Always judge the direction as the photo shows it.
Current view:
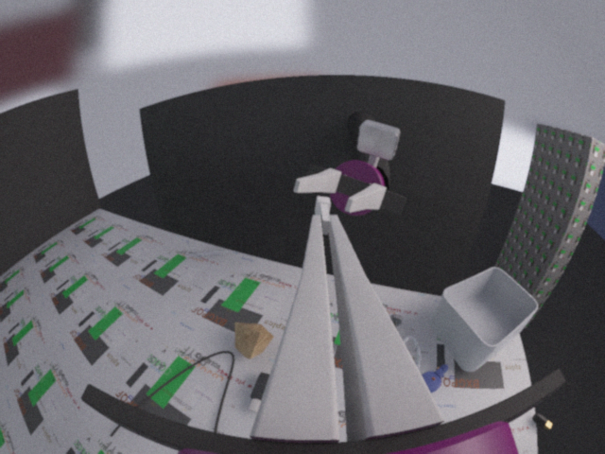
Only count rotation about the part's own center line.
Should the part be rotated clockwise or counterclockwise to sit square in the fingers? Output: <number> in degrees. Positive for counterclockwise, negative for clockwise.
7.2
